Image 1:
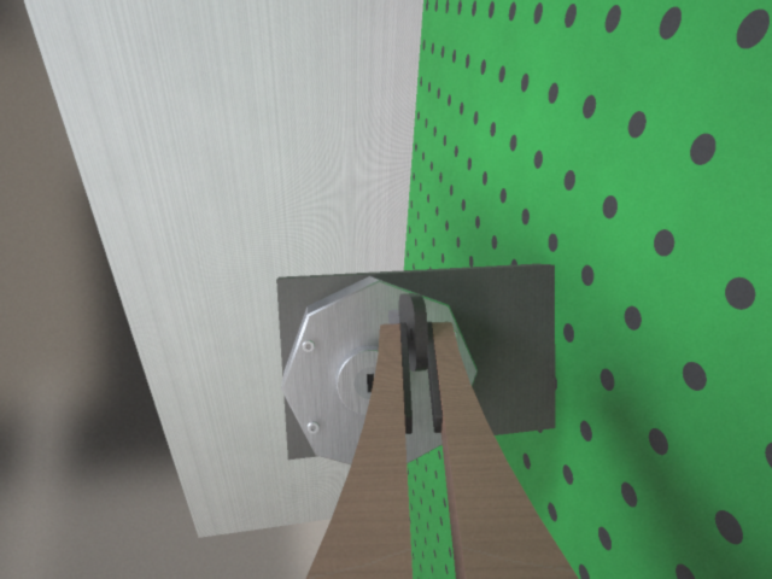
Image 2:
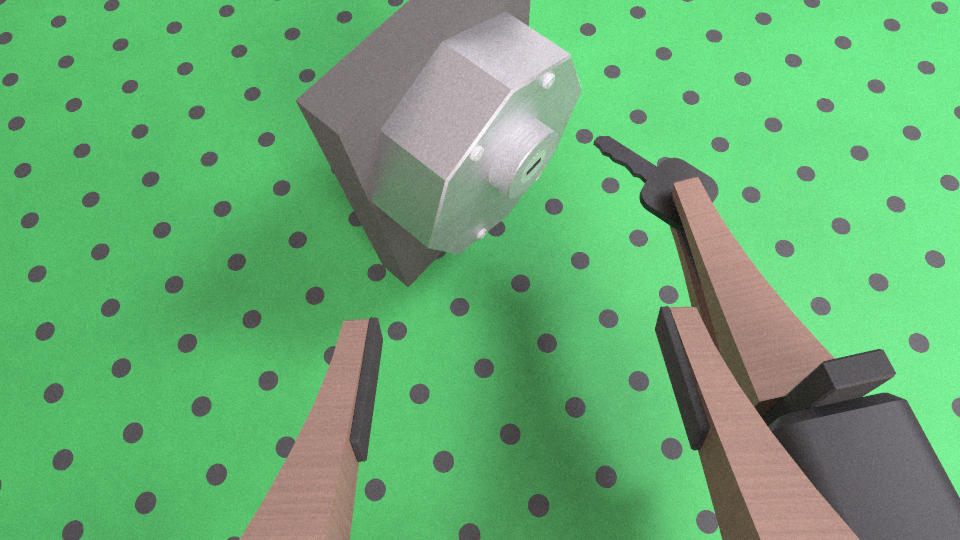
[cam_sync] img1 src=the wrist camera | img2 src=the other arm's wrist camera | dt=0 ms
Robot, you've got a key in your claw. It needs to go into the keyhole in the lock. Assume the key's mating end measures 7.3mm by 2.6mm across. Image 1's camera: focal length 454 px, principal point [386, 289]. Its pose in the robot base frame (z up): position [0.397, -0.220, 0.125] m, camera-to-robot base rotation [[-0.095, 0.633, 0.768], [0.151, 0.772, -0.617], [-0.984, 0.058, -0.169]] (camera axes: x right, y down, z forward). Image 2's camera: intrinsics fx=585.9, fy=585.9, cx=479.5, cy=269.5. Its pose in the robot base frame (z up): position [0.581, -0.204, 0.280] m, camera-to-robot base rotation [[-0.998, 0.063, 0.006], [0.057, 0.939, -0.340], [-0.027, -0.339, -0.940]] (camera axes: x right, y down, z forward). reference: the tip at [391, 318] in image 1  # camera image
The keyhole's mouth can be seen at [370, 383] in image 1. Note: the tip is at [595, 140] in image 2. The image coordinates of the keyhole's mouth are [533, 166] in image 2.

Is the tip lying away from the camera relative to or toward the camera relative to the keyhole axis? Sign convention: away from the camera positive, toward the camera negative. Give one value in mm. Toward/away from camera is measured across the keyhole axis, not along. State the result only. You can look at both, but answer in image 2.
20.1

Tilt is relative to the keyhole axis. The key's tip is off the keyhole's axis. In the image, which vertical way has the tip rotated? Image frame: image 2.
Down

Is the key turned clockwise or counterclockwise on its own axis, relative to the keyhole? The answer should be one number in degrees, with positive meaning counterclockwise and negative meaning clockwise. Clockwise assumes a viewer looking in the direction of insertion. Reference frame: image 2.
0
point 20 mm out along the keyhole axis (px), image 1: [378, 399]
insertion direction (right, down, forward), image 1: [-0.17, -0.09, 0.98]
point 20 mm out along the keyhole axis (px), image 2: [579, 200]
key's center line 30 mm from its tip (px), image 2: [665, 185]
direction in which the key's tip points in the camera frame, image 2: [-0.78, -0.58, 0.23]
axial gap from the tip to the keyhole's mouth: 7.7 mm
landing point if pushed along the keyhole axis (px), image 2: [578, 128]
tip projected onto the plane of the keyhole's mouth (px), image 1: [387, 315]

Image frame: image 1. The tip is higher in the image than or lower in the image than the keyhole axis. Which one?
higher

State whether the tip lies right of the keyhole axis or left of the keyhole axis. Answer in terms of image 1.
right
